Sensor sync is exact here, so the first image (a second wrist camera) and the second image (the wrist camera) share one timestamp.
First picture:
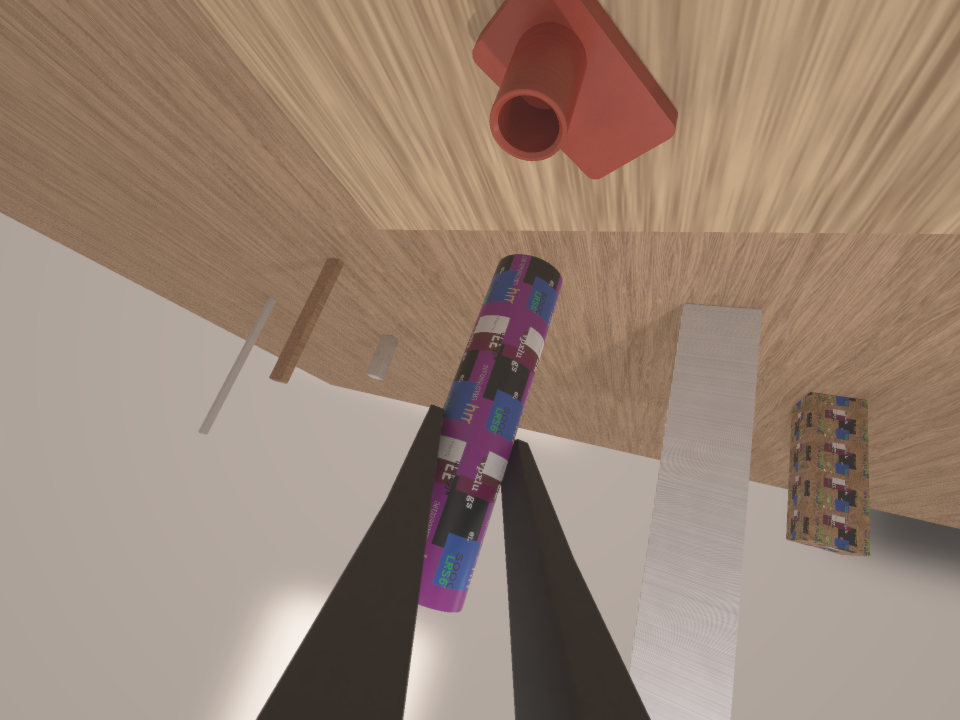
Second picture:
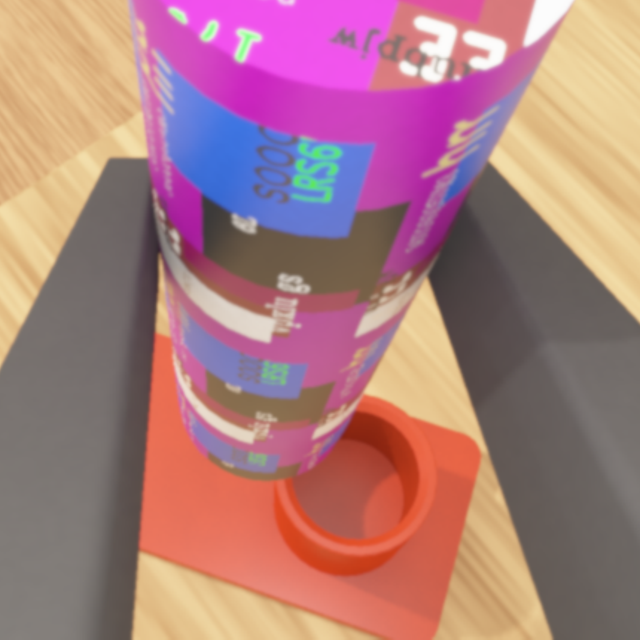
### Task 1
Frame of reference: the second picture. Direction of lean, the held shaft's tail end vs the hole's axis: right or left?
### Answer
right
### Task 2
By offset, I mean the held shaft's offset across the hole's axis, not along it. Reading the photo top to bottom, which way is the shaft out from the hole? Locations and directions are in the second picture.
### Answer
Toward the bottom
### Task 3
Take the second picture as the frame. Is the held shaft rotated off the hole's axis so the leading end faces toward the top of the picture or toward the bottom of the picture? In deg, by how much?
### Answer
up, 1°
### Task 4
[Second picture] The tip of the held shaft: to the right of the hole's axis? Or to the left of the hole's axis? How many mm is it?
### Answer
left, 22.7 mm
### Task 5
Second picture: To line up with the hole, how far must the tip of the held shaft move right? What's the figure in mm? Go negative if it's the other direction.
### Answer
22.7
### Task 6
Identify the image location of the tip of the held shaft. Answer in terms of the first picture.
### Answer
(529, 276)
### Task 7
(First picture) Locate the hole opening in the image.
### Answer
(527, 128)
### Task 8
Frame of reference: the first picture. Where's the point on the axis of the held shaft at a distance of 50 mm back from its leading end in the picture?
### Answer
(495, 375)
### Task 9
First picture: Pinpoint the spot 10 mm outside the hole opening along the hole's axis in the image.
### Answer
(522, 143)
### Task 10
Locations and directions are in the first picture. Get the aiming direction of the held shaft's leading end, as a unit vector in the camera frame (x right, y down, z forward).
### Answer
[0.32, -0.89, 0.33]
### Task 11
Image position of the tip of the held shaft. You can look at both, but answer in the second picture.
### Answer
(264, 395)
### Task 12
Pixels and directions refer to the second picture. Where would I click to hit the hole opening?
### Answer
(356, 471)
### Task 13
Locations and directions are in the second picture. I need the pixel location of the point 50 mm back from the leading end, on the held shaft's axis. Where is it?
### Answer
(281, 304)
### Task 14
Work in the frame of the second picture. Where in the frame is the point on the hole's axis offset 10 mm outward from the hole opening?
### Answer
(359, 463)
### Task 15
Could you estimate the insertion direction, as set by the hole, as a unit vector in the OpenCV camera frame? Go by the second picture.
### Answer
[0.02, 0.40, 0.92]
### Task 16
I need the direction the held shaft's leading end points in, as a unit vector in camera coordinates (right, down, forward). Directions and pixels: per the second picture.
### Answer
[-0.02, 0.38, 0.92]
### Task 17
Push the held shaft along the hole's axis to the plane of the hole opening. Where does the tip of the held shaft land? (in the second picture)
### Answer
(264, 477)
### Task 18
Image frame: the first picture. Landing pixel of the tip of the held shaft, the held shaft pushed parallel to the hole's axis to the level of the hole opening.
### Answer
(567, 147)
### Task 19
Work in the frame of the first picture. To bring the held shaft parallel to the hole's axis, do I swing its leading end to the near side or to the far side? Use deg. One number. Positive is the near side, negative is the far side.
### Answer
1
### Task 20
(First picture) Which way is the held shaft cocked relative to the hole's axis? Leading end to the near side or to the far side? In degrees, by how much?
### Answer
far side, 1°
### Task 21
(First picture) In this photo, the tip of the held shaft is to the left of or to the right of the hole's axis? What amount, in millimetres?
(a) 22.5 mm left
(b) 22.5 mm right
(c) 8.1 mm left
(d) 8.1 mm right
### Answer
b
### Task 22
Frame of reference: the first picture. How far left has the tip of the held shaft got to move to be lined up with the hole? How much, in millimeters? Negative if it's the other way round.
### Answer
22.5
